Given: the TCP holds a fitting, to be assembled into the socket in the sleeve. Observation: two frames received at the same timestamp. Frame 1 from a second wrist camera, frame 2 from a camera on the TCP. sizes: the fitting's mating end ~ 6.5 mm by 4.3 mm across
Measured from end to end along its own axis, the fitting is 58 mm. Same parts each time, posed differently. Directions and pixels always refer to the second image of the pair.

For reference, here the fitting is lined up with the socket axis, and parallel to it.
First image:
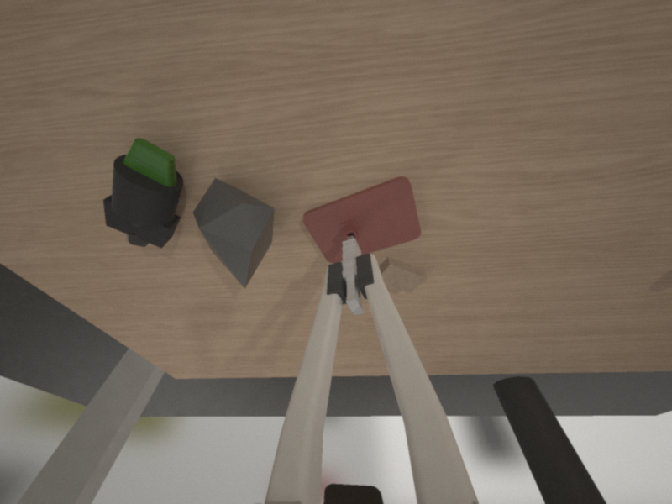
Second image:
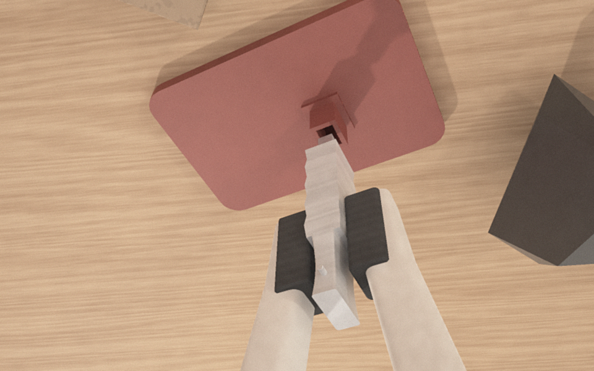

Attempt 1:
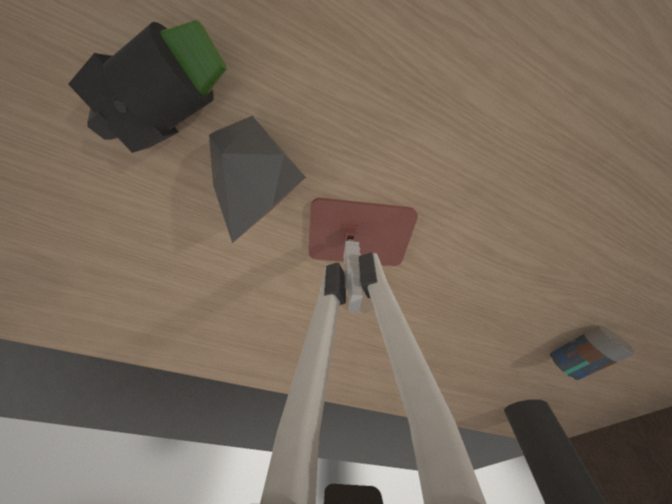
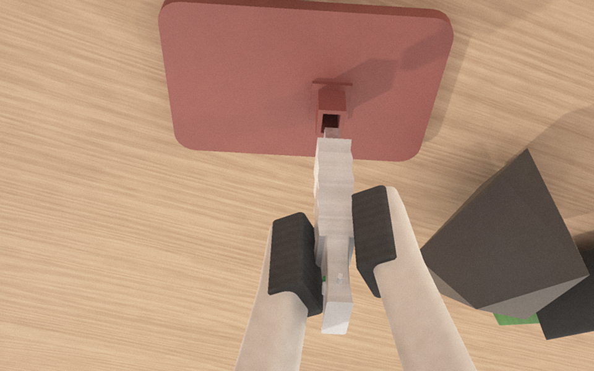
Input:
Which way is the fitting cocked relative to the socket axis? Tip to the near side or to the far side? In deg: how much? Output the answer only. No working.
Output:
0°

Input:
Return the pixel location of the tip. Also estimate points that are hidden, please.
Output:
x=331, y=135
